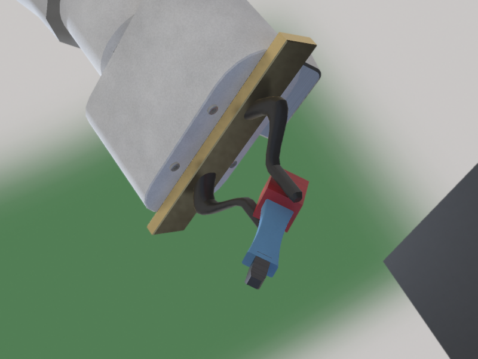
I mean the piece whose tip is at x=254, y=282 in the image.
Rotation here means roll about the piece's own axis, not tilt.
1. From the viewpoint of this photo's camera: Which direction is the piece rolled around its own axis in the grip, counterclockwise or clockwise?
counterclockwise
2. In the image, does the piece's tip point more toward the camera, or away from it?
toward
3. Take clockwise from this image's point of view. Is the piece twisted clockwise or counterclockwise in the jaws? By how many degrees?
counterclockwise, 9°
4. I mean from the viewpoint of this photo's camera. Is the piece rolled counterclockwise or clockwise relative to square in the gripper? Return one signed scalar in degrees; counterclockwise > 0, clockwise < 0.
9
